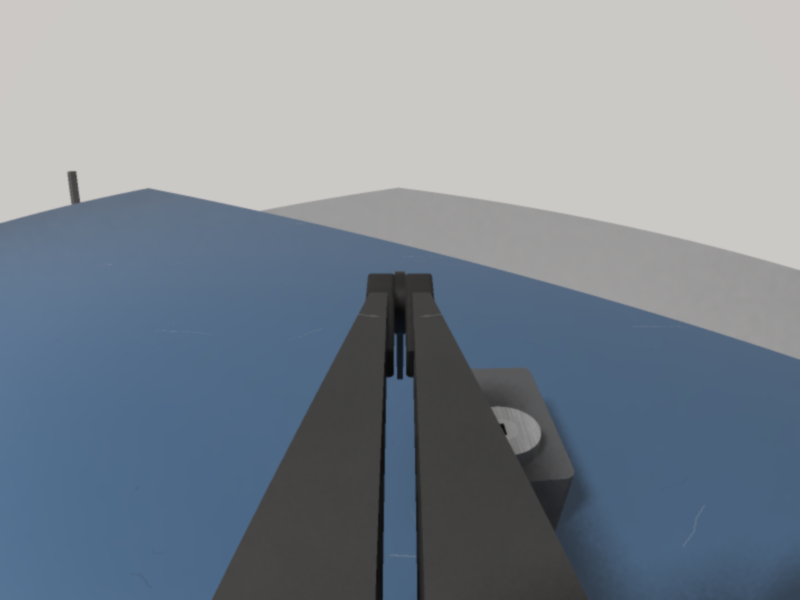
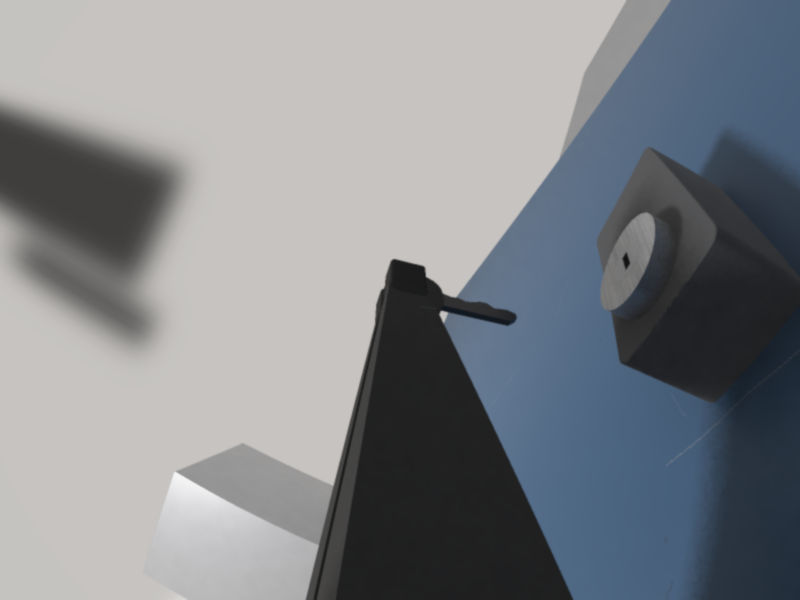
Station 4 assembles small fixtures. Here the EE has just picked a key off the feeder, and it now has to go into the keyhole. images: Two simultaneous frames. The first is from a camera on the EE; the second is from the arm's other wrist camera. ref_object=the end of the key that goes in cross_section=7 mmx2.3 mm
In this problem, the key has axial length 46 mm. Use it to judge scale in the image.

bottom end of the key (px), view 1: (399, 377)
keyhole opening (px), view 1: (502, 429)
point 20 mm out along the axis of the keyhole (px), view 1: (508, 386)
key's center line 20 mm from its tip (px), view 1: (399, 339)
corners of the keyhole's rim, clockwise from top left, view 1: (497, 423), (503, 423), (507, 434), (500, 435)
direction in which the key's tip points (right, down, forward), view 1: [0.00, 0.78, 0.62]
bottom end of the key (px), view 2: (515, 318)
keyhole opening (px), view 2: (626, 260)
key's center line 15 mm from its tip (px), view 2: (474, 309)
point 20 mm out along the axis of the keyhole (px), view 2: (566, 232)
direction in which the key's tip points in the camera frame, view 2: [0.96, 0.22, 0.17]
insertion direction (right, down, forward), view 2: [0.92, 0.38, -0.06]
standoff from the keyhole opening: 1.87 cm
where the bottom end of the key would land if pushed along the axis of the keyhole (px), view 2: (562, 338)
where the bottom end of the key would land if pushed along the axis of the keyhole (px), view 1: (400, 417)

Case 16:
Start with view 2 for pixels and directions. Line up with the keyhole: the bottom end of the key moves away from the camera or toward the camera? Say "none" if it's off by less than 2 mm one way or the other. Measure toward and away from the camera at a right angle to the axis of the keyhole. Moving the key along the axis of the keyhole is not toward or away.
toward

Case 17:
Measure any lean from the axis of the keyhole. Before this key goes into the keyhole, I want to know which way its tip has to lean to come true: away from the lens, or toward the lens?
Toward the lens

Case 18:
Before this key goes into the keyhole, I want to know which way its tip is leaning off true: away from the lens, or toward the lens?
Away from the lens

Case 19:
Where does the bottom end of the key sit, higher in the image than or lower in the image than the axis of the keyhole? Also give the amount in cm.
lower, 3.06 cm

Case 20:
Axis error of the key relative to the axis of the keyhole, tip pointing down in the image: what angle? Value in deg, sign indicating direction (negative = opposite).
-7

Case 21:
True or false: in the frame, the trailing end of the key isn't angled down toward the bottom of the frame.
False

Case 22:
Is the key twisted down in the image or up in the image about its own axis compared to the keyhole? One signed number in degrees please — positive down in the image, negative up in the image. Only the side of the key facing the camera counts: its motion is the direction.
-1
